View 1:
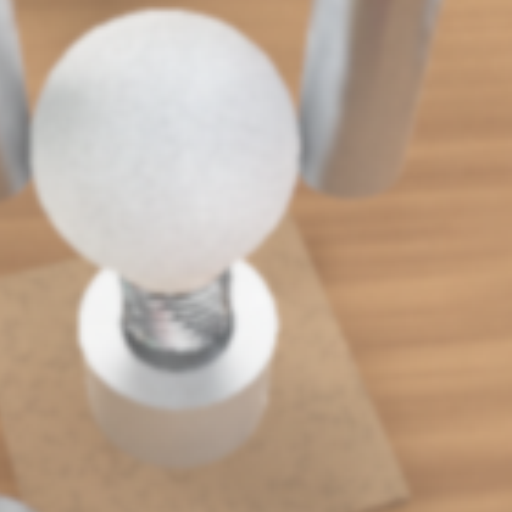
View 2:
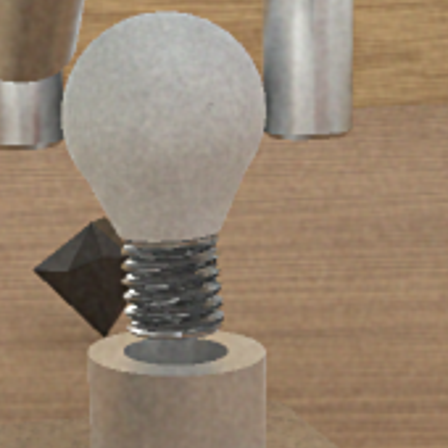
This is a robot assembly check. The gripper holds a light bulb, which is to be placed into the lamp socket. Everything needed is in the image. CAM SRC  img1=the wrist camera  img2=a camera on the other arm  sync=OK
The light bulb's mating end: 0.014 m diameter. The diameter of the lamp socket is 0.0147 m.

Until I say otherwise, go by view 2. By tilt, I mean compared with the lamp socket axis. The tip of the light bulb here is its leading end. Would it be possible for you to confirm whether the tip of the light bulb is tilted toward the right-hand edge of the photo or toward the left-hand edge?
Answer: It is tilted toward the right-hand edge.
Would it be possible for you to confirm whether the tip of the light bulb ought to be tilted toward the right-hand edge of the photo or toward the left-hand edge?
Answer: It ought to be tilted toward the left-hand edge.
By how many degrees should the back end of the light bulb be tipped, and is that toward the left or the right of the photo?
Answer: 2.3°, toward the right.
